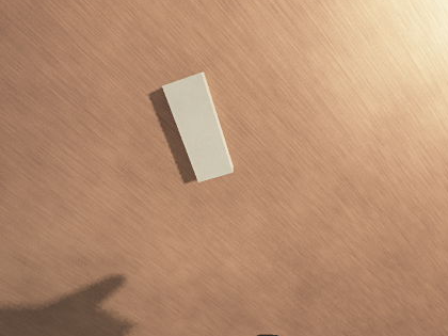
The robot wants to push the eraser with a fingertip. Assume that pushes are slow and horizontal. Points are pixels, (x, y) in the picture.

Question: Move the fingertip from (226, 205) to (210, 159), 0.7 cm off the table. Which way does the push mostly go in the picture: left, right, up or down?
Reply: up

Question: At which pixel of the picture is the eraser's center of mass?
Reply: (200, 130)

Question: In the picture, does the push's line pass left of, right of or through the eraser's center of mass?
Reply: Through it

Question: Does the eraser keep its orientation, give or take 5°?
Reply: Yes.
